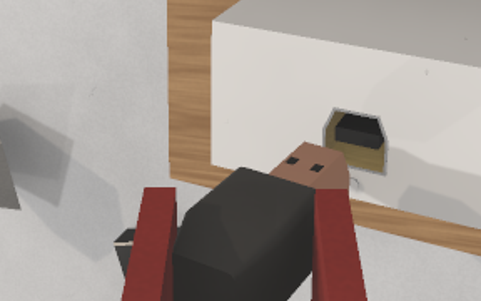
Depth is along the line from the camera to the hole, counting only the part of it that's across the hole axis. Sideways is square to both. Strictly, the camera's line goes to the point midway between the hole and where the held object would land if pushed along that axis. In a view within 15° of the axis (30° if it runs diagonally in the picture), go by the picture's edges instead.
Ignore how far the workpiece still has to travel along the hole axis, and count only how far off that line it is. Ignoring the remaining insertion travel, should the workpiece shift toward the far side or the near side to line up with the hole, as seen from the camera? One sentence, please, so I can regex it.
It should shift toward the near side.
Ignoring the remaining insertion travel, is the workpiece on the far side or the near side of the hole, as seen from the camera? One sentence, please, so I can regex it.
It is on the far side.
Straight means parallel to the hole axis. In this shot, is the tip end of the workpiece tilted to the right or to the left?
It's tilted to the right.
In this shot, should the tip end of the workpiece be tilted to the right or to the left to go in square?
It should be tilted to the left.
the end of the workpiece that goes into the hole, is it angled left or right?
right
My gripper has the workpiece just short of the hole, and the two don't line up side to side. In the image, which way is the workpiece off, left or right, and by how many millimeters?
Left, 1.0 mm
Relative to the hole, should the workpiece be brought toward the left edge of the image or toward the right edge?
It should be brought toward the right edge.
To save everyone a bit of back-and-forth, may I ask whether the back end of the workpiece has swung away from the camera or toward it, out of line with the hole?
Away
